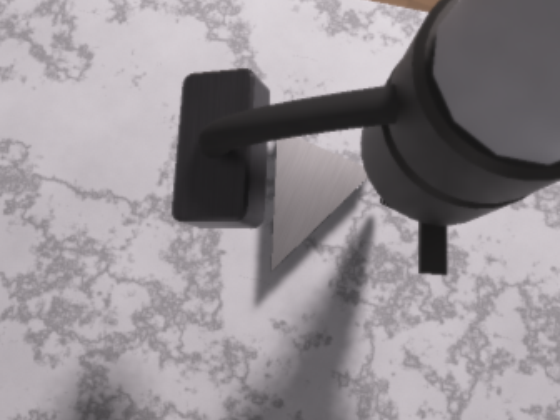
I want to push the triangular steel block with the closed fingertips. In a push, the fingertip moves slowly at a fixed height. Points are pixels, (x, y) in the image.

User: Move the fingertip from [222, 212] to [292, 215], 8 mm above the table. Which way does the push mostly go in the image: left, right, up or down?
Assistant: right

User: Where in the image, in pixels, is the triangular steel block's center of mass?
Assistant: [306, 192]

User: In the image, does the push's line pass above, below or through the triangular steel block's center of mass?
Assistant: Below it

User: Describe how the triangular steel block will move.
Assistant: It slides, and turns counterclockwise by about 15° (seen from above).
